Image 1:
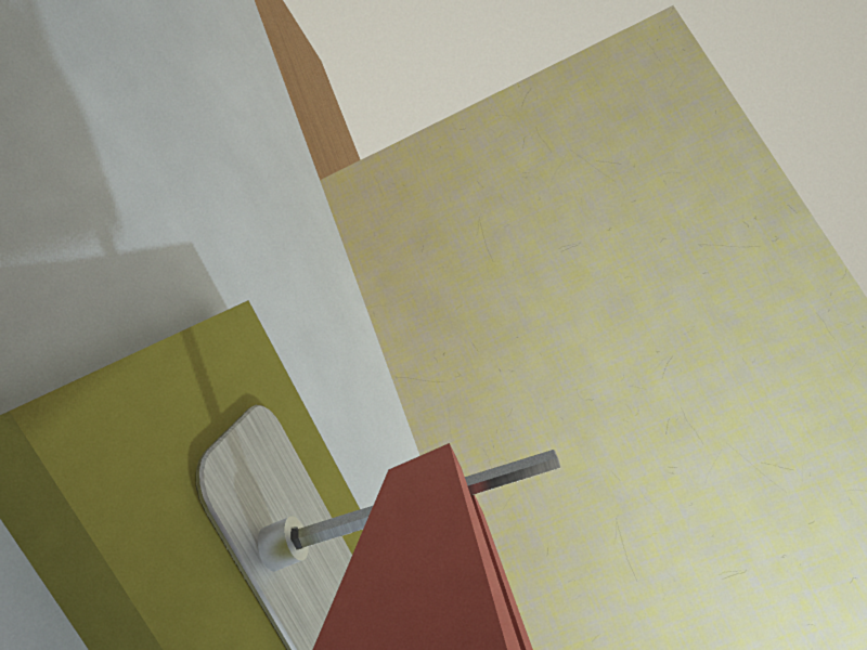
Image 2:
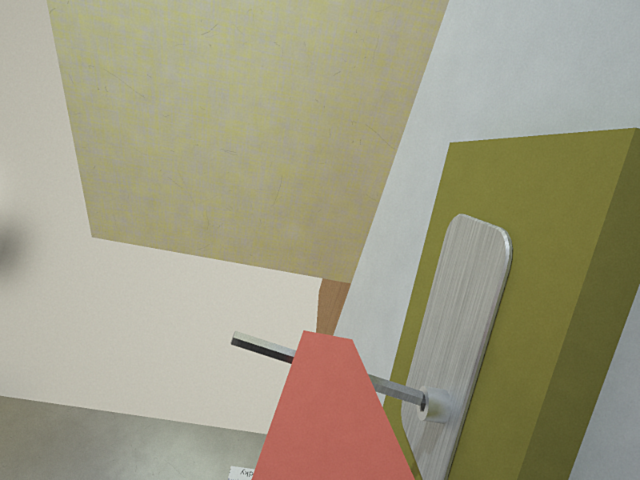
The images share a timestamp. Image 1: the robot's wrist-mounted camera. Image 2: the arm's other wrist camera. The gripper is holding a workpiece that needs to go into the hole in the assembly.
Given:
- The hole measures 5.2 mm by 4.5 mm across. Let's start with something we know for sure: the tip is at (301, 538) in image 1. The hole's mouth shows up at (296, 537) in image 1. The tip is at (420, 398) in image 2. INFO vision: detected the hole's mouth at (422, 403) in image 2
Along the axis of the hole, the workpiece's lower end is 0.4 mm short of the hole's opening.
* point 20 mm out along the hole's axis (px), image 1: (375, 505)
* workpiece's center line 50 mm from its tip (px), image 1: (511, 472)
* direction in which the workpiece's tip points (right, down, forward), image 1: [-0.95, 0.30, 0.03]
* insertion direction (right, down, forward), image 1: [-0.91, 0.40, 0.13]
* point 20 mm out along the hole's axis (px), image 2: (359, 393)
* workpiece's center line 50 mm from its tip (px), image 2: (266, 348)
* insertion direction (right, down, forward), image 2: [0.98, 0.18, 0.08]
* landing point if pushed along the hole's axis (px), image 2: (422, 398)
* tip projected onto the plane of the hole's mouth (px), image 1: (299, 538)
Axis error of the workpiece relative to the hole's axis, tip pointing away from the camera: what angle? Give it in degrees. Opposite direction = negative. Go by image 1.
-7
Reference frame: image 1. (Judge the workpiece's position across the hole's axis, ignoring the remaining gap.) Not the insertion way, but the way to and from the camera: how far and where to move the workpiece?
1.2 mm closer to the camera
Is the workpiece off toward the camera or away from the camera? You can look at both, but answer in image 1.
away from the camera
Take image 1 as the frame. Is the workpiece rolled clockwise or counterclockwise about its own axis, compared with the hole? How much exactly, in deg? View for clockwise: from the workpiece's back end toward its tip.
0°
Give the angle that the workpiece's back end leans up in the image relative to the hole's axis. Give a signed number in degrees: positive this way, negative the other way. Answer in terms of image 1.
-5
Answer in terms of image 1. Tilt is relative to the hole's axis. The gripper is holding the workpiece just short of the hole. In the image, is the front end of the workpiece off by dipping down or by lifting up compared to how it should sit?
up
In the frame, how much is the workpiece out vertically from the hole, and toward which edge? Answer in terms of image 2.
1.2 mm, toward the top edge
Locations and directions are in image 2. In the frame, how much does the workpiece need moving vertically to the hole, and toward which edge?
1.2 mm, toward the bottom edge
